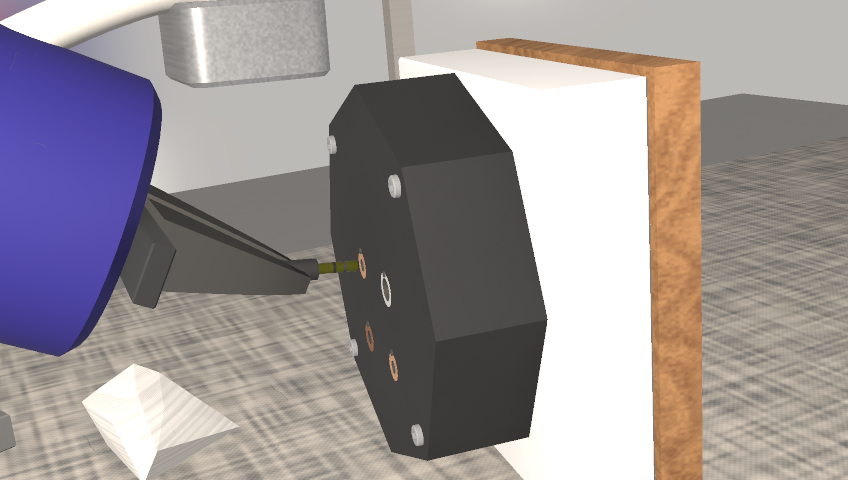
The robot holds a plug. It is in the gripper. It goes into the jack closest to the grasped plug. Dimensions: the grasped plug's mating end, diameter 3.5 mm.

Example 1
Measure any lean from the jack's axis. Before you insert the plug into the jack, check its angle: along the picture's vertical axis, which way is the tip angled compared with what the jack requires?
Down

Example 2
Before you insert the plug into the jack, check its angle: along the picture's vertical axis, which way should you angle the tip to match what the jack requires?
Up

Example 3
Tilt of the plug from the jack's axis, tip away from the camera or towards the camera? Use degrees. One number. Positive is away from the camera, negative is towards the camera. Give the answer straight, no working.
7

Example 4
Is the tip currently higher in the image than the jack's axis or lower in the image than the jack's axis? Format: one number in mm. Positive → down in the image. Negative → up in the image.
-0.2

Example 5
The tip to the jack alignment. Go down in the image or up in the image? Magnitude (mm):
down, 0.2 mm

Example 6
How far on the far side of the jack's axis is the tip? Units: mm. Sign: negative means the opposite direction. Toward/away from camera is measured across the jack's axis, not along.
-0.5

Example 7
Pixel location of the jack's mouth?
(362, 265)

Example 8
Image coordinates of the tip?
(357, 265)

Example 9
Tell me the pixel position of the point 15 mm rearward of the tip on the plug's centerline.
(312, 269)

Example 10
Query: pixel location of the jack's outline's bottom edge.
(363, 271)

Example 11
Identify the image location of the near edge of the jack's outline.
(363, 265)

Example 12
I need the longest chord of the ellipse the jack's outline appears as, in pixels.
13 px

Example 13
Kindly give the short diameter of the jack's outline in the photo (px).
3 px

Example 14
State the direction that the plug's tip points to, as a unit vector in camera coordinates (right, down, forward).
[0.92, -0.07, 0.39]

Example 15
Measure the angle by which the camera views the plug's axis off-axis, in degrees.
71°

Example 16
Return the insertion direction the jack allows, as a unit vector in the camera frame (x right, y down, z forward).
[0.95, -0.16, 0.28]

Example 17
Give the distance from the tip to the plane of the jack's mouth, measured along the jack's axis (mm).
1.6 mm

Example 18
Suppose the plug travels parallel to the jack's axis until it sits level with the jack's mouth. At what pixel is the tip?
(362, 264)

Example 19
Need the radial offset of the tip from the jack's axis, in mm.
0.5 mm

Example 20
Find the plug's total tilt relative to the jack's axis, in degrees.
8°
